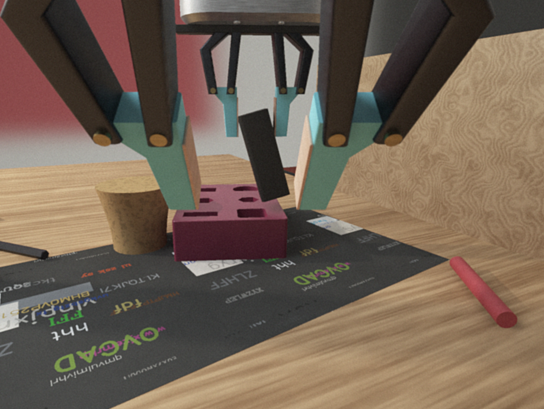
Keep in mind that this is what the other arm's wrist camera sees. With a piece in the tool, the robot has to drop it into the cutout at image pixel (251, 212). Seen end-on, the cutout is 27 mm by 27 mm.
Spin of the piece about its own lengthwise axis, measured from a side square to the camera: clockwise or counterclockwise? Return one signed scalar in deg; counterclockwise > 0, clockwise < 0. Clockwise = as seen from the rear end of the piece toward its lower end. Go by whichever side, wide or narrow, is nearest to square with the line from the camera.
4
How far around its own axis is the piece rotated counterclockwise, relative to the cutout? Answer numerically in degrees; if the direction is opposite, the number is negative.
0
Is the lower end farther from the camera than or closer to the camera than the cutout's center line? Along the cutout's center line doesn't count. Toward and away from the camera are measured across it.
Farther
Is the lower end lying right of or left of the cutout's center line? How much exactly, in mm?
20.9 mm right
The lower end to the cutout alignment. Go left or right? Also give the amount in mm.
20.9 mm left
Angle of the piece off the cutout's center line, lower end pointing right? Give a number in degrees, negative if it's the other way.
16
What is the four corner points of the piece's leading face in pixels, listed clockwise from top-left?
[259, 195], [285, 188], [290, 194], [262, 202]
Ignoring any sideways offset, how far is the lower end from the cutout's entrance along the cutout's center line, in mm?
14.0 mm
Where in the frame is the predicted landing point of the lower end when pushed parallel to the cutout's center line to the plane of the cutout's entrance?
[274, 209]
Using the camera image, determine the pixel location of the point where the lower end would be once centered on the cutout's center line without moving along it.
[251, 198]
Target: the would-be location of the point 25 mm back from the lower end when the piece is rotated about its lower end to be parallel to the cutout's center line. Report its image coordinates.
[275, 168]
